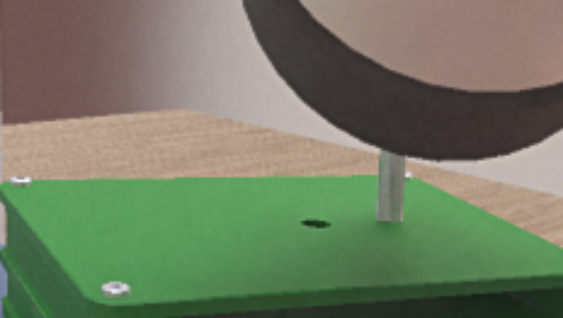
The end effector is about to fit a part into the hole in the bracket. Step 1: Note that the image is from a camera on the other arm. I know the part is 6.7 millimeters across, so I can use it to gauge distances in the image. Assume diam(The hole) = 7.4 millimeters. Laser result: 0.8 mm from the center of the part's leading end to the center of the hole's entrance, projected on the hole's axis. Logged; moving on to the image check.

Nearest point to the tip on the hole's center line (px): (316, 220)
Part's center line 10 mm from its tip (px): (391, 179)
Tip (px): (389, 219)
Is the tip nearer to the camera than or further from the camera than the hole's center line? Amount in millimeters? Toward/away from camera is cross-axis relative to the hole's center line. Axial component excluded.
Hard to tell from this view: probably between 1.0 mm nearer and 9.0 mm further. I'd look again from closer, or from another side.
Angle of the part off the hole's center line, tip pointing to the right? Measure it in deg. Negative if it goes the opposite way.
1
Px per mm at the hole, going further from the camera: 1.0
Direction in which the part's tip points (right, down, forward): [-0.07, 0.97, 0.23]
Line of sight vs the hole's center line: 76 deg
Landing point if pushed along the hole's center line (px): (388, 222)
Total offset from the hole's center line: 19.3 mm
